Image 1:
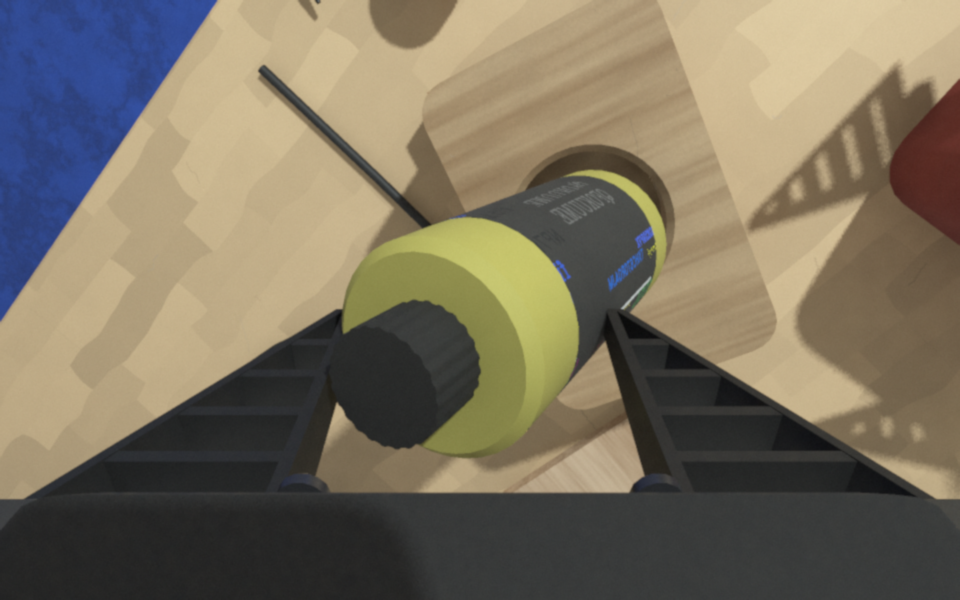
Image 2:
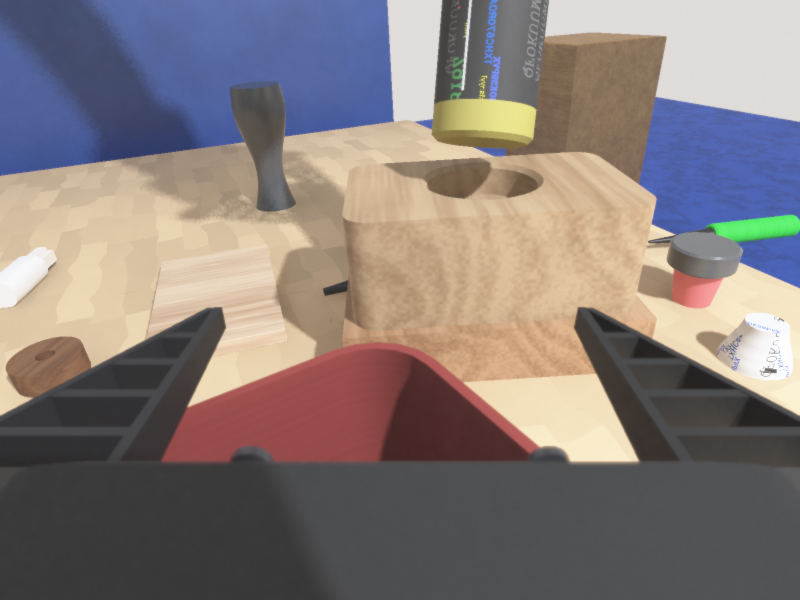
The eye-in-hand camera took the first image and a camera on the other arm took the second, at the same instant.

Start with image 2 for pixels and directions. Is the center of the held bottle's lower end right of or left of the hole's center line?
Left
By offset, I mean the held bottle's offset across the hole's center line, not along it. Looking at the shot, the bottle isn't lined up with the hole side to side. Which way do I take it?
Right
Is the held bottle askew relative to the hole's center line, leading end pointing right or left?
Left
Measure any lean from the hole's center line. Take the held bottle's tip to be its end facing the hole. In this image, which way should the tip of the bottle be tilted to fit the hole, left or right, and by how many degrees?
Right, 3.9 degrees
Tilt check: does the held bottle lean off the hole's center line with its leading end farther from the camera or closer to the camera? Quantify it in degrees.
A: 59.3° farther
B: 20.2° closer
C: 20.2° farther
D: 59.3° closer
B
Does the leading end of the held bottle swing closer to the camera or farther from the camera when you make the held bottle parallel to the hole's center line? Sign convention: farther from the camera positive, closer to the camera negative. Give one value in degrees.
20.2
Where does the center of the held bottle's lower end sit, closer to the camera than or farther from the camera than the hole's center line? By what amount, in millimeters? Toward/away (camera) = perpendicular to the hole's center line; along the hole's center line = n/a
Closer, 1 mm
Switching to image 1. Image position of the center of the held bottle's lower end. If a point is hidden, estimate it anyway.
(595, 241)
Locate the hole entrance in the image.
(589, 229)
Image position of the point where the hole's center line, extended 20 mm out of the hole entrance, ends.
(591, 244)
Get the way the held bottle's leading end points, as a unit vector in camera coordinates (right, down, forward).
[0.48, -0.30, 0.83]
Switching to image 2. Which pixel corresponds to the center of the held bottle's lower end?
(481, 142)
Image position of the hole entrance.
(481, 179)
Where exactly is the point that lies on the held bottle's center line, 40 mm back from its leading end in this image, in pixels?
(492, 28)
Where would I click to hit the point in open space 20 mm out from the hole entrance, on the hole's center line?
(483, 126)
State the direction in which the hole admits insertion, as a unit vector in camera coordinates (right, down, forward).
[0.05, 0.86, 0.51]
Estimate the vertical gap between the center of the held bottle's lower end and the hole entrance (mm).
14 mm
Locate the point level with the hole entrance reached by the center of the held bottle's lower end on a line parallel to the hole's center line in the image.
(479, 179)
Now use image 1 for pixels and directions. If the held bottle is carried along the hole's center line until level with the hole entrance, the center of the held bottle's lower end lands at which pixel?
(593, 230)
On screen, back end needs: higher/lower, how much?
Higher, 1.5°
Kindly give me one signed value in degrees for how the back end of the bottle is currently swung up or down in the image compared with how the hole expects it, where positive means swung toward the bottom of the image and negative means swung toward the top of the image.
+1.5°
